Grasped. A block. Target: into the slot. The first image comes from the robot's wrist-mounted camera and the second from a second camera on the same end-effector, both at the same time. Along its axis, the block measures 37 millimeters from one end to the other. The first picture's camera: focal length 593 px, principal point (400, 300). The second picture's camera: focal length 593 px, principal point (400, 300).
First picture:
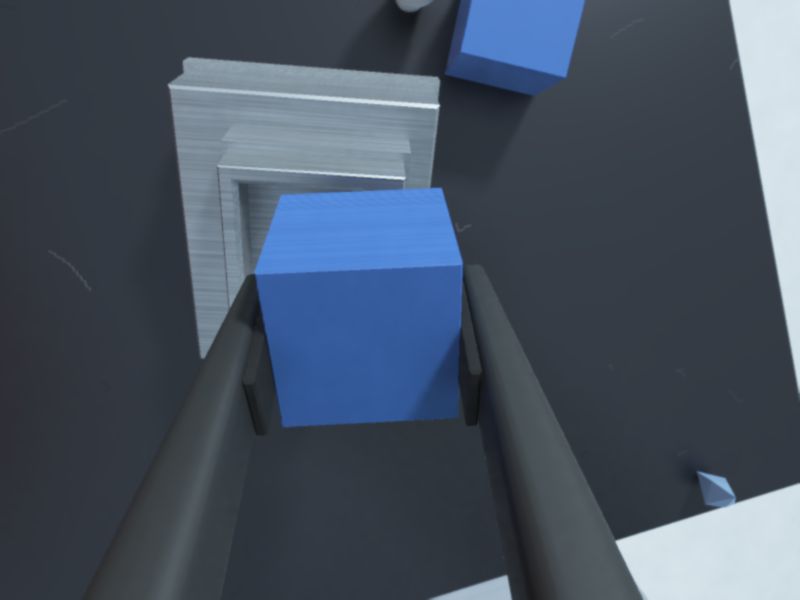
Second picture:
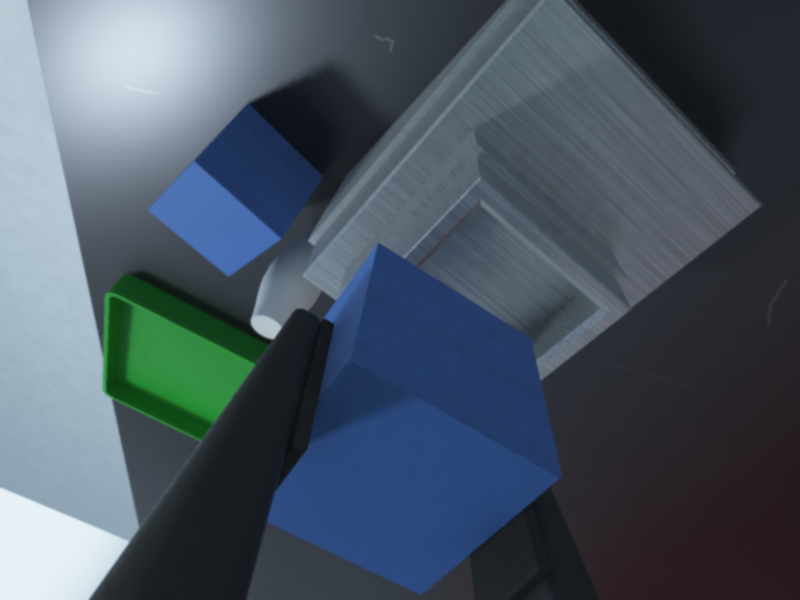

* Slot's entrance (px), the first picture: (311, 255)
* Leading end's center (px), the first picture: (366, 261)
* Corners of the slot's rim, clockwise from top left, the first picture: (237, 184), (385, 194), (376, 316), (245, 310)
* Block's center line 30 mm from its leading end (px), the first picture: (365, 330)
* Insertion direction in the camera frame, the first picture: [-0.03, -0.52, 0.85]
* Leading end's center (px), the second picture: (405, 353)
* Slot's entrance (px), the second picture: (483, 316)
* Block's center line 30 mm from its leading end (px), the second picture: (394, 459)
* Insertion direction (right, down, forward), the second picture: [0.06, -0.51, 0.86]
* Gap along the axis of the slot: 19.7 mm
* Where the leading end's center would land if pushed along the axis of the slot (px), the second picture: (409, 305)
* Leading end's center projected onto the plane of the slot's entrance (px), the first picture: (367, 228)
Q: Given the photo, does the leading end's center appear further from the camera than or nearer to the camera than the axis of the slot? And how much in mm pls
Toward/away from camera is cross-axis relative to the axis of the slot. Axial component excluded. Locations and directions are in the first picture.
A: Nearer, 10.5 mm
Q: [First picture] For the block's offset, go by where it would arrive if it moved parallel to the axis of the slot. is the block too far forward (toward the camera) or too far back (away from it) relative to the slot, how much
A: too far forward, 10.5 mm
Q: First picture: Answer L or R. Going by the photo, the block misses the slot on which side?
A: R
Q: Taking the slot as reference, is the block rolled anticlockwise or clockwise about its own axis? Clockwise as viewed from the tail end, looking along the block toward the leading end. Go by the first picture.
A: Anticlockwise
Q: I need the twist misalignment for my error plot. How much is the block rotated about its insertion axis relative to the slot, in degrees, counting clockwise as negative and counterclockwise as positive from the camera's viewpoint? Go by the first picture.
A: 6°
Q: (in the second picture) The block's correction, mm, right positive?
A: 17.4 mm
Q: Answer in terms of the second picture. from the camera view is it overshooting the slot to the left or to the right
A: to the left
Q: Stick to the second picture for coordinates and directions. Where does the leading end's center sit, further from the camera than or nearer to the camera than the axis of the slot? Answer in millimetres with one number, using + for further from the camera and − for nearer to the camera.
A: -3.4
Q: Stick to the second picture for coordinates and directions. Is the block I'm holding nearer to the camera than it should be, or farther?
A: It's nearer than it should be.
